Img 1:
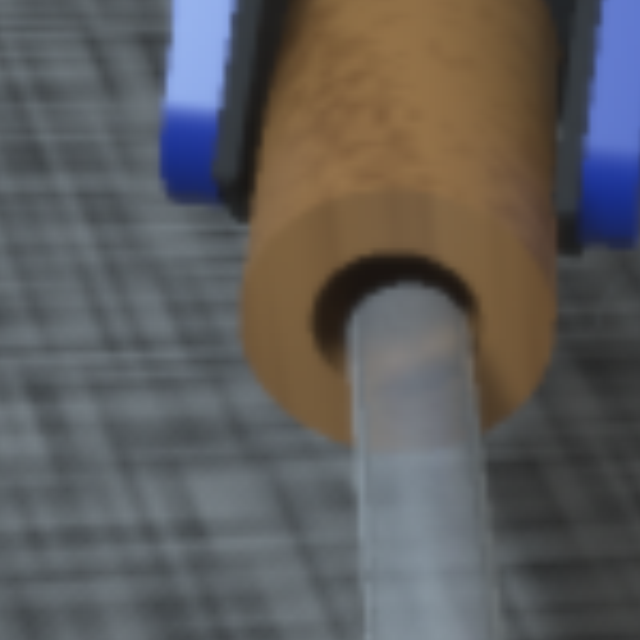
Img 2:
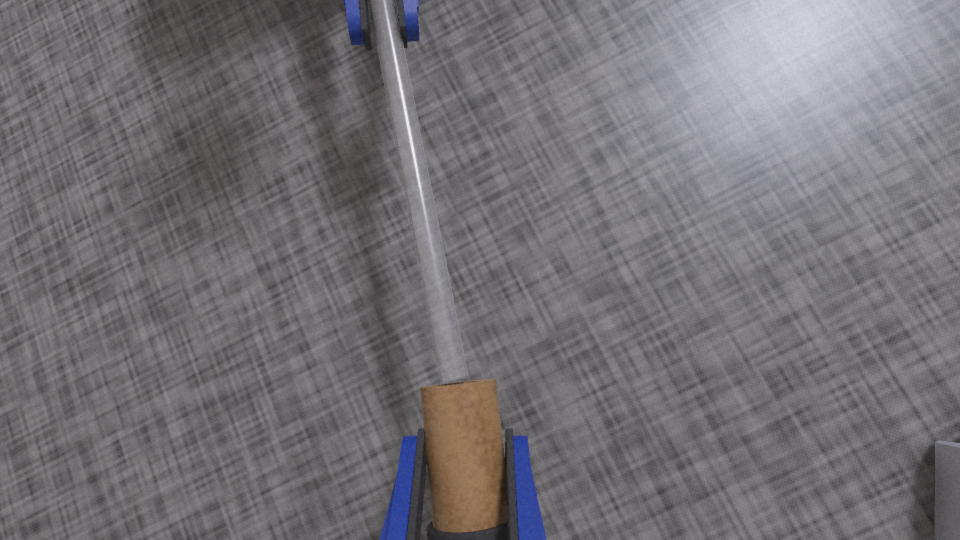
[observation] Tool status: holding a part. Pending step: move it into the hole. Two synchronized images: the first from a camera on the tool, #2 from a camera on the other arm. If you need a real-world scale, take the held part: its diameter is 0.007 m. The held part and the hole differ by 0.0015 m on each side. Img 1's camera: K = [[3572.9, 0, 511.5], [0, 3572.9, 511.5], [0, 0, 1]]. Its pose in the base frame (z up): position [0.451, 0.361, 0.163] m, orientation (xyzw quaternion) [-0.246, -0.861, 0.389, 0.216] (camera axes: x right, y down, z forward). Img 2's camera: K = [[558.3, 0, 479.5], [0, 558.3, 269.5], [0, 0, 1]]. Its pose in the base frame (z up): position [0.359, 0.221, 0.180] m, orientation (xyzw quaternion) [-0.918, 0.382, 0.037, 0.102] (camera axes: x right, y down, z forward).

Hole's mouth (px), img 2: (457, 383)
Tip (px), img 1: (408, 336)
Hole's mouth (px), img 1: (396, 324)
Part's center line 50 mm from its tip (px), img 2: (416, 182)
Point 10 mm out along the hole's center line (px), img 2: (453, 341)
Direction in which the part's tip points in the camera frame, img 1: [-0.07, -0.60, 0.80]
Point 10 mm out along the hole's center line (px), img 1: (389, 425)
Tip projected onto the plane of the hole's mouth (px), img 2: (455, 383)
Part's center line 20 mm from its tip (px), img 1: (426, 548)
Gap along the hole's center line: 1 mm

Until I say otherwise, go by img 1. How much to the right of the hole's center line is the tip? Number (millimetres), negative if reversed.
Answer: 1

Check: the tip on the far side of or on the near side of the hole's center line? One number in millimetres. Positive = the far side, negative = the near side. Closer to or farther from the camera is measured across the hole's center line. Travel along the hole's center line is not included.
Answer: 0
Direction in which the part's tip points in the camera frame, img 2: [0.20, 0.97, -0.15]
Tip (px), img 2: (454, 379)
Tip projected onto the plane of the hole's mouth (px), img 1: (409, 325)

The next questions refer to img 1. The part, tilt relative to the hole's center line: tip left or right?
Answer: Left

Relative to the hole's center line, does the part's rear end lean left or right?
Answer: Right

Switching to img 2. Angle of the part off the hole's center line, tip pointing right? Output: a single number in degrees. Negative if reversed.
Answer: 5

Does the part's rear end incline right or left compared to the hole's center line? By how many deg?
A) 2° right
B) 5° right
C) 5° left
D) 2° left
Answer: C
